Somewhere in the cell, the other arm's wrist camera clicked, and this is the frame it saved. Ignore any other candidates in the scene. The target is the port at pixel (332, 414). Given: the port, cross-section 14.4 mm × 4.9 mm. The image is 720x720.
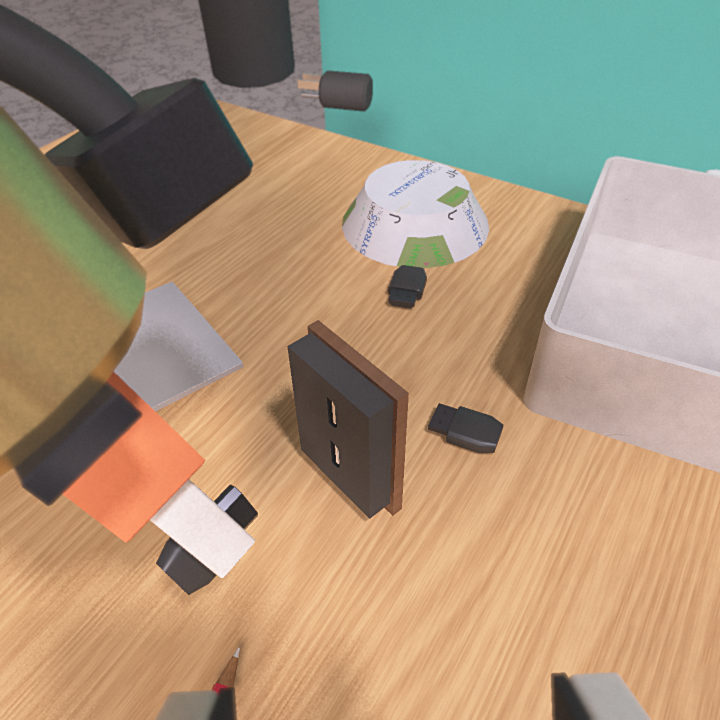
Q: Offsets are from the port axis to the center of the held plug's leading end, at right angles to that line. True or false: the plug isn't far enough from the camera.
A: True

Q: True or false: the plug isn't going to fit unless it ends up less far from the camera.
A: False

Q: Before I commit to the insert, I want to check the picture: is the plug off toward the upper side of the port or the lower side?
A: It's off toward the lower side in the picture.

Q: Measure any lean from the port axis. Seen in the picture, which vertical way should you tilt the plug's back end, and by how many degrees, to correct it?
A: Up, 12.7°
